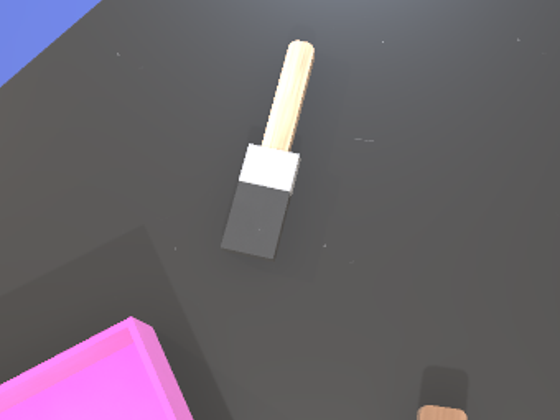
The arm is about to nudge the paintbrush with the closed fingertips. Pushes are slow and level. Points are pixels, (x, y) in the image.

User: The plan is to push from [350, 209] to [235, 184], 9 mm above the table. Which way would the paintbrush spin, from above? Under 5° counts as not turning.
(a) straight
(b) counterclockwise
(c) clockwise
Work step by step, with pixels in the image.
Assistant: In the image, it goes mostly left.
The center of mass is at [273, 157].
The push's line passes below the center of mass.
Pushing left, below the center of mass, turns it clockwise.
Answer: c
